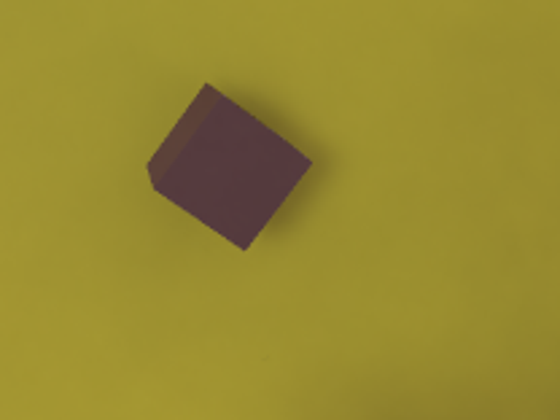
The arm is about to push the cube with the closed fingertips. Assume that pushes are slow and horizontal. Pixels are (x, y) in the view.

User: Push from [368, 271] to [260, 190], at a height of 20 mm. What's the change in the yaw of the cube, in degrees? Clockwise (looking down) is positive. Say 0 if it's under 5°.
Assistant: 0
